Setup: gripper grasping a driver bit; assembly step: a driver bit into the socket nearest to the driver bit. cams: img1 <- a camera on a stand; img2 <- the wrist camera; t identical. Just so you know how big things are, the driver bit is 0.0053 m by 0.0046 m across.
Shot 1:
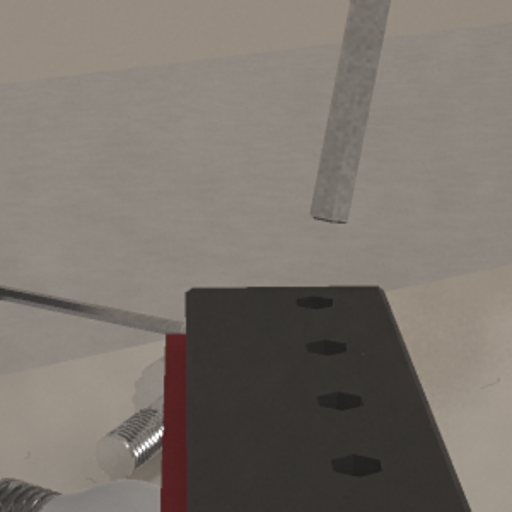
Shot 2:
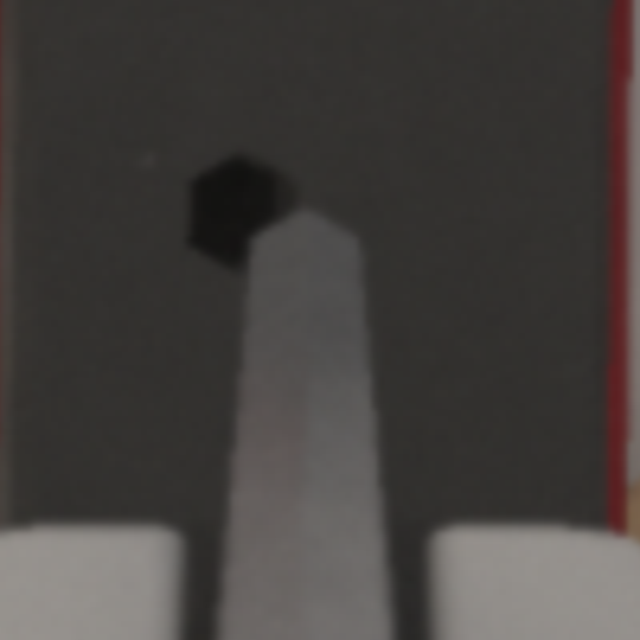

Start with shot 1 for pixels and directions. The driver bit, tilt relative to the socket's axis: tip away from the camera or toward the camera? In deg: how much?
9 degrees toward

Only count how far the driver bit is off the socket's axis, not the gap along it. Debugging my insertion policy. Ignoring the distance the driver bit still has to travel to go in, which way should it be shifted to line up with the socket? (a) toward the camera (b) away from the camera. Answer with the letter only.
a

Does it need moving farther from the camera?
No.
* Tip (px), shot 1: [328, 220]
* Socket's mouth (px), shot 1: [326, 347]
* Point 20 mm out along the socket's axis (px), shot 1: [330, 199]
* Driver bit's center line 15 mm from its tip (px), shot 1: [350, 102]
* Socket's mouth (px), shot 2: [242, 213]
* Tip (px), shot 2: [305, 267]
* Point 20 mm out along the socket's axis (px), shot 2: [318, 229]
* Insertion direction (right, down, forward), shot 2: [-0.16, 0.02, 0.99]
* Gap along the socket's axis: 16.8 mm
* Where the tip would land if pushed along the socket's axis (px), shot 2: [243, 250]
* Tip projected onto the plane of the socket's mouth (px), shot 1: [324, 342]
